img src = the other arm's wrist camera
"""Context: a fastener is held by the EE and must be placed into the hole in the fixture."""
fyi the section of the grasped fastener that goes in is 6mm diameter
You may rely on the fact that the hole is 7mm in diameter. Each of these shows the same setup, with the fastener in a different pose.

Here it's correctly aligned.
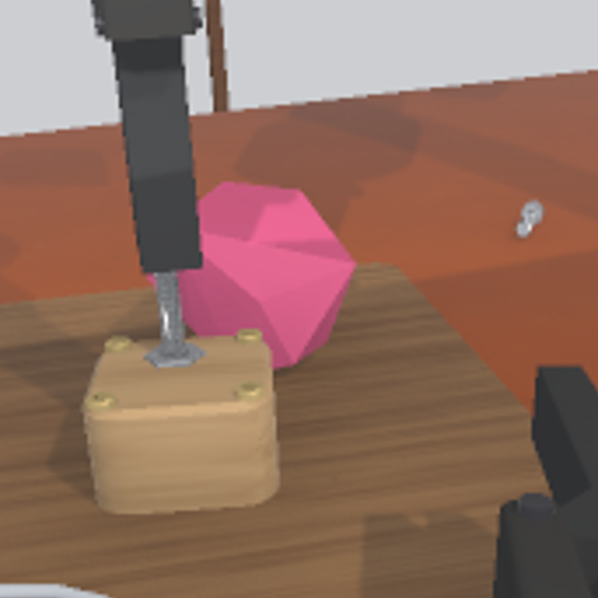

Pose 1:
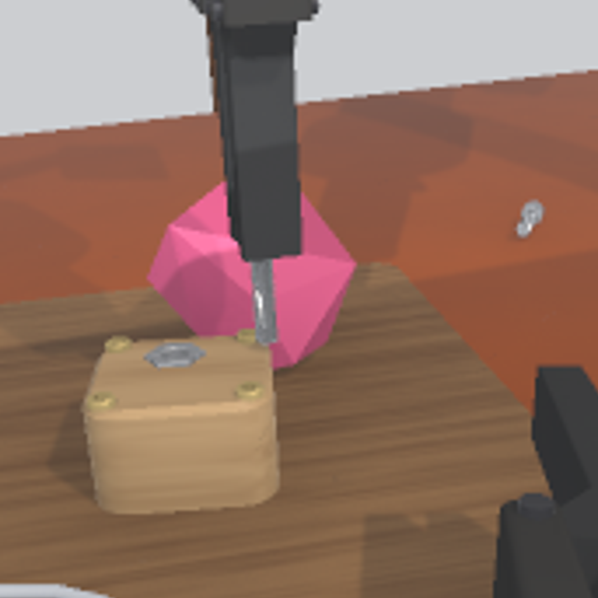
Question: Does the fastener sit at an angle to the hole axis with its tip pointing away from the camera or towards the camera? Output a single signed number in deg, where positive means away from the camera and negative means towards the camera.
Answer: 0

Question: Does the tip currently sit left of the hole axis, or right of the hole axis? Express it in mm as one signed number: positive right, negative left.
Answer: 24.5

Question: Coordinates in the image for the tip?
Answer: (267, 340)

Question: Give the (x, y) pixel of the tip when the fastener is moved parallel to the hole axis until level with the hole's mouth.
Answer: (267, 345)

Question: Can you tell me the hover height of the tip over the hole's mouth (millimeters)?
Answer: 1.6 mm

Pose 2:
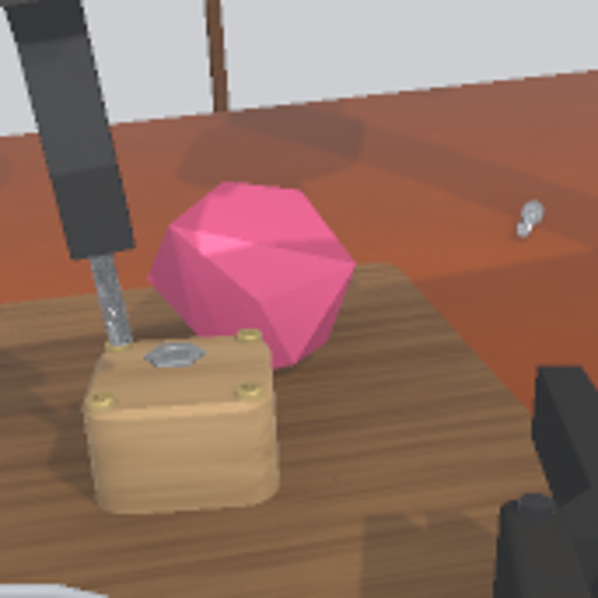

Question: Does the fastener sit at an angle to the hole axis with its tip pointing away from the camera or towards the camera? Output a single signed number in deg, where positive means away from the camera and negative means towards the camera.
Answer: -1

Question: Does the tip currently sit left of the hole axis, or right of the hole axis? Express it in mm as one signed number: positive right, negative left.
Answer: -13.0

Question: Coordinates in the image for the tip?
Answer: (121, 342)

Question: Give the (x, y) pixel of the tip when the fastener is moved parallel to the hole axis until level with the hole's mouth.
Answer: (125, 374)

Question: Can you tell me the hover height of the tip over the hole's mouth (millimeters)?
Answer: 8.8 mm

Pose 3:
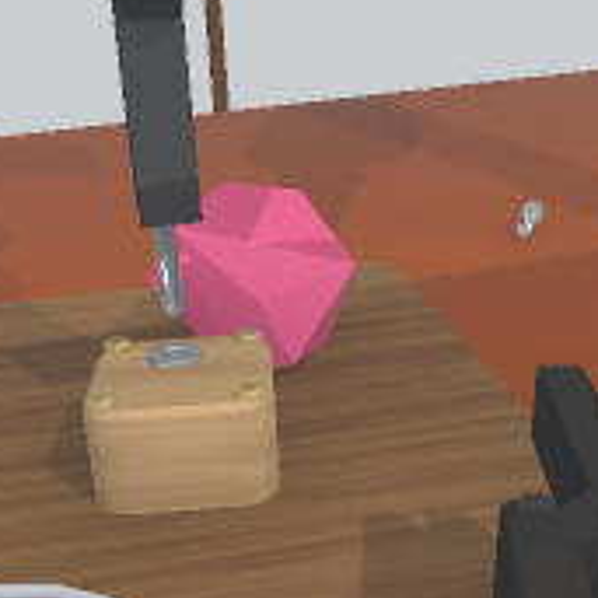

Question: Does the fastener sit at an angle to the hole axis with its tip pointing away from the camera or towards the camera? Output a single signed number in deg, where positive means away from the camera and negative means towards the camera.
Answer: 0

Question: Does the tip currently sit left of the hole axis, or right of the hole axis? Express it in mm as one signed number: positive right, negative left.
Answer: 1.0

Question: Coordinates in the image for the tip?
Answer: (173, 309)

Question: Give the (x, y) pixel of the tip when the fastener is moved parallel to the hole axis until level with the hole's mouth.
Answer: (178, 346)

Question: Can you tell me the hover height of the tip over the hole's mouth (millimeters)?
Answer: 10.5 mm

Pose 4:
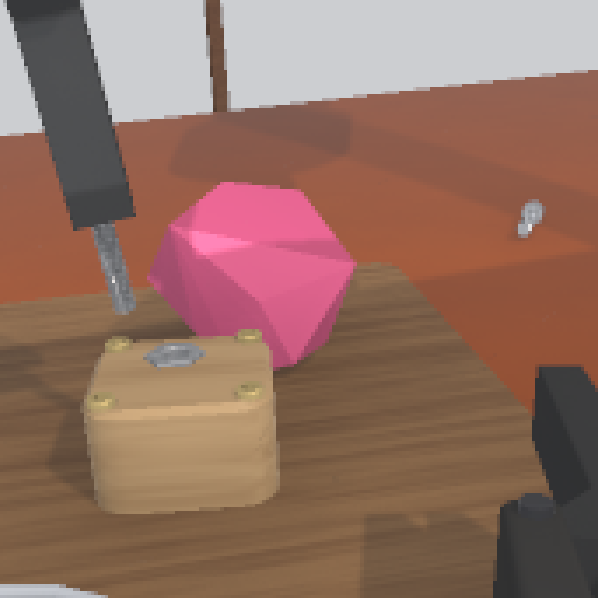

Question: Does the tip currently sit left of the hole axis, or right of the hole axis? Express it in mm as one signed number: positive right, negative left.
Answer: -11.1

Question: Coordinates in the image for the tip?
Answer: (125, 309)

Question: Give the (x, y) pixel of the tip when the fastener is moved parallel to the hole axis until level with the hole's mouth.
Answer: (132, 357)

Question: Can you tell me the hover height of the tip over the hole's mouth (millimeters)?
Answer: 13.5 mm
